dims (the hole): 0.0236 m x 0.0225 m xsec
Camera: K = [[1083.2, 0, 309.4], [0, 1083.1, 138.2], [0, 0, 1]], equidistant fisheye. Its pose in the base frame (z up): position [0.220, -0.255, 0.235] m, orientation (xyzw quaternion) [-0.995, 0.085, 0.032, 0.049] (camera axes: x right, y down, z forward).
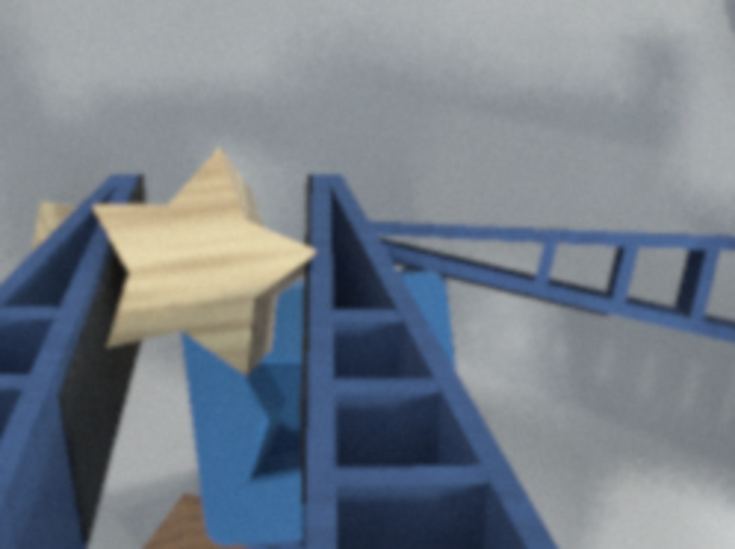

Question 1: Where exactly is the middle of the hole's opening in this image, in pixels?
[323, 414]
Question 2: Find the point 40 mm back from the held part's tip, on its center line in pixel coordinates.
[198, 266]
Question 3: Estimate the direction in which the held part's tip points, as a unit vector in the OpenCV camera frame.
[0.01, 0.14, 0.99]
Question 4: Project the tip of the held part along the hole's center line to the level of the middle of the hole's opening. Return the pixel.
[238, 273]
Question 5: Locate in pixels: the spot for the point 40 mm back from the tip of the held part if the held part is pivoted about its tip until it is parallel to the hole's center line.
[145, 291]
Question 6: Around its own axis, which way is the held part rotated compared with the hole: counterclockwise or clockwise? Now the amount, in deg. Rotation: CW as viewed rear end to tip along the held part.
0°
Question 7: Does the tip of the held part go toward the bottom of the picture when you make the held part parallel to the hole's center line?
No
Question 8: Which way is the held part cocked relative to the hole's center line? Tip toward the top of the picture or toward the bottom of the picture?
Down
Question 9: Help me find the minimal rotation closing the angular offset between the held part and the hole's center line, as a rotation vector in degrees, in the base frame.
[2, -7, 0]
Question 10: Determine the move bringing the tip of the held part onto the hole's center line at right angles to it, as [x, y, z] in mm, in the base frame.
[7.3, -18.5, 0.5]
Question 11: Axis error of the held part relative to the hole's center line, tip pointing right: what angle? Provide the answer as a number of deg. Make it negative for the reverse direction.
-6
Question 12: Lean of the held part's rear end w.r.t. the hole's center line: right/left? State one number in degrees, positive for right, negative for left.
6
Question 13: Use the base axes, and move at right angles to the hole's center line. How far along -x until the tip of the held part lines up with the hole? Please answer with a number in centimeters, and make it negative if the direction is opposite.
-0.73
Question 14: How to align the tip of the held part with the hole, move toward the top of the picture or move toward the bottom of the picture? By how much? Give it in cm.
Down, 1.70 cm
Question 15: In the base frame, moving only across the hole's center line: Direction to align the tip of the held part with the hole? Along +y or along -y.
-y
